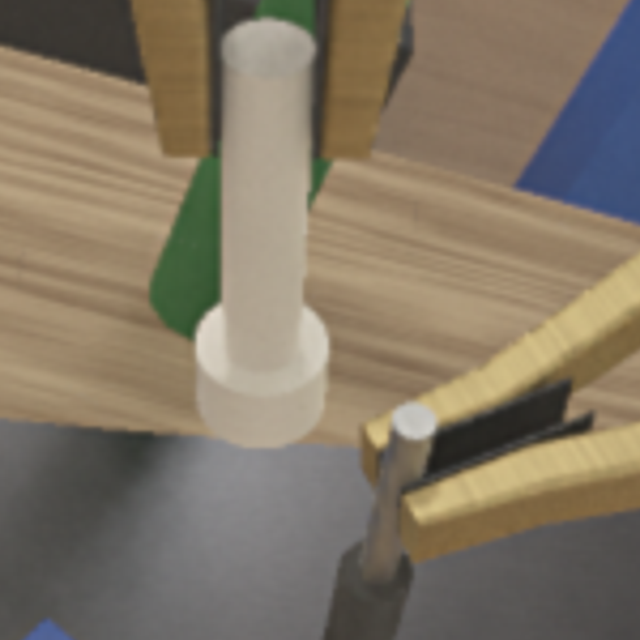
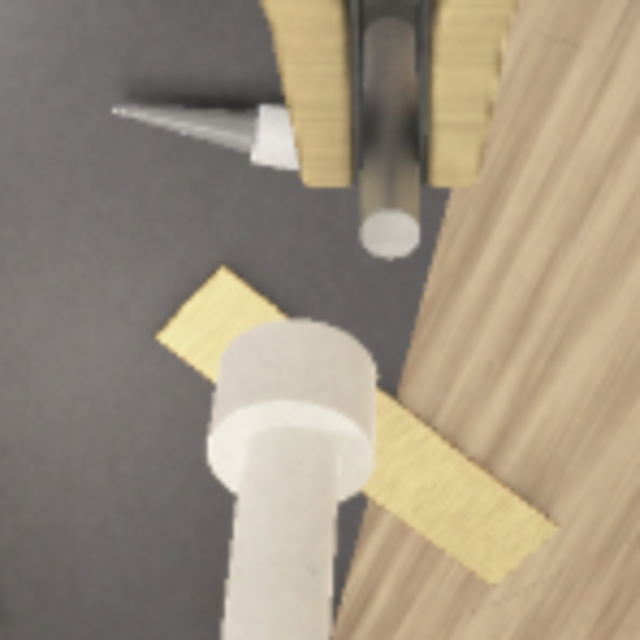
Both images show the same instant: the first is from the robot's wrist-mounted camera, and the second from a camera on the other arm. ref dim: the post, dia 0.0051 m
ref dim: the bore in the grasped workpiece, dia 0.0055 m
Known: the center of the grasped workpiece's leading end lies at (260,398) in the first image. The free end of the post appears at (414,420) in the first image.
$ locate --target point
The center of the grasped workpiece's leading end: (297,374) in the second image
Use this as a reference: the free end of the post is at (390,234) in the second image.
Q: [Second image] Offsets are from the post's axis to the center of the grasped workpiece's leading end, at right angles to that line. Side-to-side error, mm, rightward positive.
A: -7.7 mm
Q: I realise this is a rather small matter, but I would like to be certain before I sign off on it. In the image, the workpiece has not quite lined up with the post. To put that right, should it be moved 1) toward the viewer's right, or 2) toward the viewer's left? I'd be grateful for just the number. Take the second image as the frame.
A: 1
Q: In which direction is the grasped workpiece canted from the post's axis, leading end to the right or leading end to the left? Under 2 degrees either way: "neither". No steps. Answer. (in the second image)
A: neither
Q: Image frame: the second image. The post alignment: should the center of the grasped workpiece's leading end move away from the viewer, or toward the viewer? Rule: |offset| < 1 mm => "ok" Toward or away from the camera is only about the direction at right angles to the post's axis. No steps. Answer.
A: Toward
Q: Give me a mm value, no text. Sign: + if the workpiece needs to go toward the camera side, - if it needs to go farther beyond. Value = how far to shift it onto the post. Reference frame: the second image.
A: 16.1
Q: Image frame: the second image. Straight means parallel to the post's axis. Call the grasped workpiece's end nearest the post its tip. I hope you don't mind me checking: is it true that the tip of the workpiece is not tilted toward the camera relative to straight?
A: No
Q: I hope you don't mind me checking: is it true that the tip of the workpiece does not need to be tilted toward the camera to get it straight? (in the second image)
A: Yes
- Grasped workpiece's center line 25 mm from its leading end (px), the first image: (263,247)
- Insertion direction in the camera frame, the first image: [-0.08, 0.72, 0.69]
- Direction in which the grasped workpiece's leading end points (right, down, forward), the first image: [-0.02, 0.72, 0.69]
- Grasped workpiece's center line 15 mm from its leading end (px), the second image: (286,503)
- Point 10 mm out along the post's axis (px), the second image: (390,312)
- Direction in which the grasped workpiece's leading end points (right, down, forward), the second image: [0.02, -0.66, 0.75]
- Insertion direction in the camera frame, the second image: [0.00, -0.62, 0.79]
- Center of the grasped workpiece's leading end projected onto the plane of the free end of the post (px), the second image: (298,370)
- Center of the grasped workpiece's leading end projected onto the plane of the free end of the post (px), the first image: (260,401)
